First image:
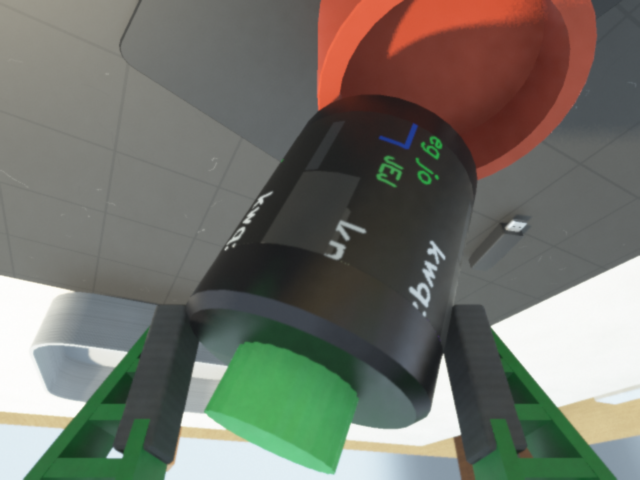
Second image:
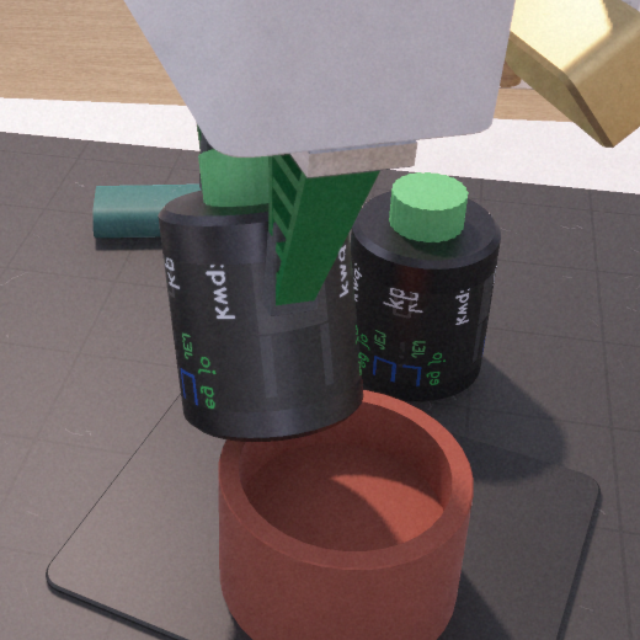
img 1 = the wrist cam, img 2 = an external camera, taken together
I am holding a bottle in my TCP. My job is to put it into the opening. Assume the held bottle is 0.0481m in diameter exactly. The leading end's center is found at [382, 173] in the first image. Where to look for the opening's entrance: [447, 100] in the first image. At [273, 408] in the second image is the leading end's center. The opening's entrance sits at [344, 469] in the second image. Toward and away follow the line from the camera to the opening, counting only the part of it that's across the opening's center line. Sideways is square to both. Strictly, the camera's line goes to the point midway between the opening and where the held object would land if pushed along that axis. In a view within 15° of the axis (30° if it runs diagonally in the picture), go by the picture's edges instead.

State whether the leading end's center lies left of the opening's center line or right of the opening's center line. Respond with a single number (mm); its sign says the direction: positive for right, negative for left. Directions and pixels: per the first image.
-20
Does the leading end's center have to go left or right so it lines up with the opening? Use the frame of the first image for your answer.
right
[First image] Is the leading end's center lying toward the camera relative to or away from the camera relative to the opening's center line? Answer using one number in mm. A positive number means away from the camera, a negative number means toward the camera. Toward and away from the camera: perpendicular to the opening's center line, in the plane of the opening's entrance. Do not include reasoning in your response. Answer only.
8
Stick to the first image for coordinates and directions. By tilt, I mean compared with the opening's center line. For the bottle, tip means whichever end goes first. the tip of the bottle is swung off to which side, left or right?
right
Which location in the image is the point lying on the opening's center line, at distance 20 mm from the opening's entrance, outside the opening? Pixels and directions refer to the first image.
[465, 151]
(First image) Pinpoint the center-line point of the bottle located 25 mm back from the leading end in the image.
[353, 242]
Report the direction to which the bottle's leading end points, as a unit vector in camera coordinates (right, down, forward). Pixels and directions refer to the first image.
[0.37, -0.74, 0.56]
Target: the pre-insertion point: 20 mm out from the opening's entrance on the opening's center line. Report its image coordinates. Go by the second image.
[348, 412]
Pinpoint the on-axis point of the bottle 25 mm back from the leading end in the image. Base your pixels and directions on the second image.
[263, 319]
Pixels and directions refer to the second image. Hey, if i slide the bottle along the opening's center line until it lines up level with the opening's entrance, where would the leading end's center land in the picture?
[272, 440]
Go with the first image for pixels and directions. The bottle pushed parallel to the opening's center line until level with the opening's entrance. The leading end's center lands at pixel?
[379, 145]
